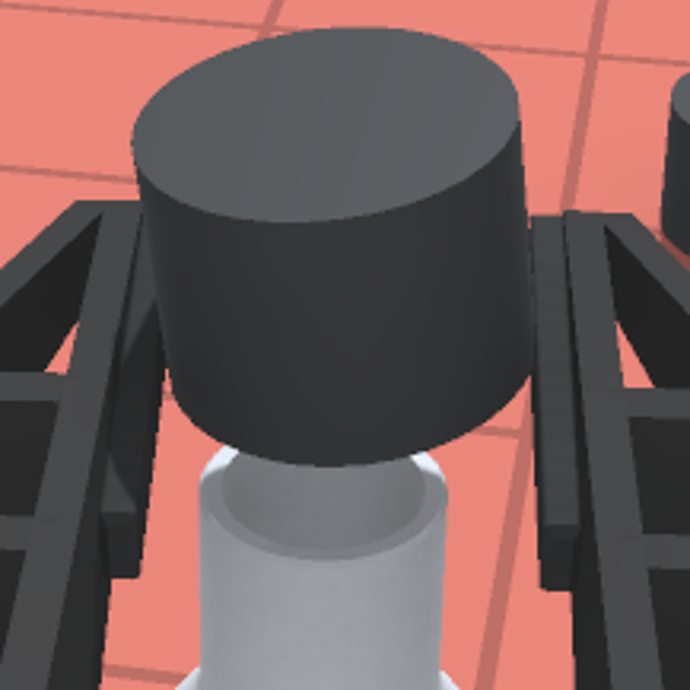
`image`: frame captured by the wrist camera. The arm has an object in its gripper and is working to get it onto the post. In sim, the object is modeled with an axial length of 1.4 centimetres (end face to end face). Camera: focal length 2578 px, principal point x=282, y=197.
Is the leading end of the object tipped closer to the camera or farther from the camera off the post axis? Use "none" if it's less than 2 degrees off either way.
none
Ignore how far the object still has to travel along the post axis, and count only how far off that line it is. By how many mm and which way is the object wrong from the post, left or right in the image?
1 mm right
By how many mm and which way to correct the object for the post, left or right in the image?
1 mm left
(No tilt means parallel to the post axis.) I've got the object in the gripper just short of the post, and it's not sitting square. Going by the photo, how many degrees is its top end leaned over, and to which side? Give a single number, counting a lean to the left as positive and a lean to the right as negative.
6.6°
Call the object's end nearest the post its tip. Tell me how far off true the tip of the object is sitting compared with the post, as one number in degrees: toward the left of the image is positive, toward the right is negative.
-6.6°
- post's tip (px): x=323, y=486
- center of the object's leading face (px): x=352, y=358
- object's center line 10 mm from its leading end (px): x=332, y=186
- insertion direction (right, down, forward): [-0.01, 0.86, 0.50]
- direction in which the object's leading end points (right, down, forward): [0.11, 0.85, 0.51]
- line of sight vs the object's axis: 55.4 degrees
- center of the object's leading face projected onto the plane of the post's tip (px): x=349, y=487
